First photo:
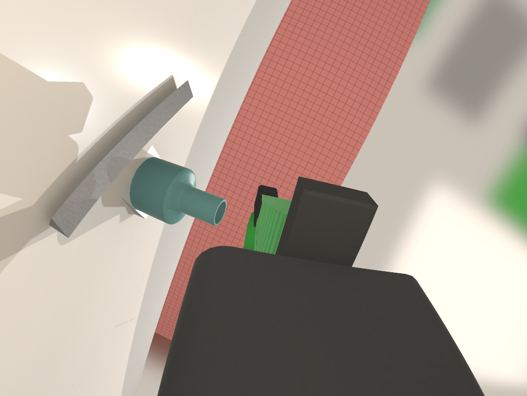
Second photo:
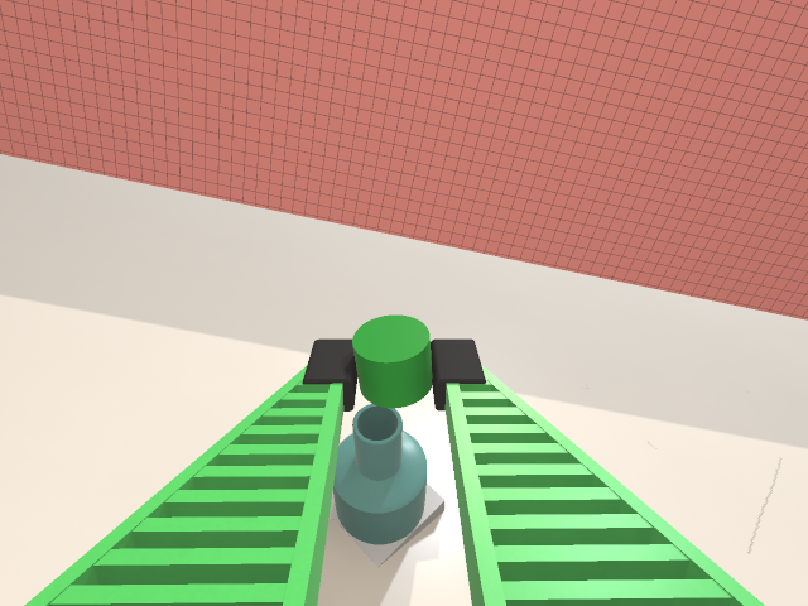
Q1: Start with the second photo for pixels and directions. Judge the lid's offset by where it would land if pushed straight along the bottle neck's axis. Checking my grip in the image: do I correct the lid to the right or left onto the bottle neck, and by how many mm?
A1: Left, 5 mm
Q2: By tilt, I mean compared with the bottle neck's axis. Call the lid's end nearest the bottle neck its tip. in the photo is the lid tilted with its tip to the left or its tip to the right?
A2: right
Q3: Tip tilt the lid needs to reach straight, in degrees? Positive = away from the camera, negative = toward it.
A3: +10°
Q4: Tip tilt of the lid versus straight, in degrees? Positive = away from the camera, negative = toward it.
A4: -10°
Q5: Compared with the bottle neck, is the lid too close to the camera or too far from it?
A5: Too far
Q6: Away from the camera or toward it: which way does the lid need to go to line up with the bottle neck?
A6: toward
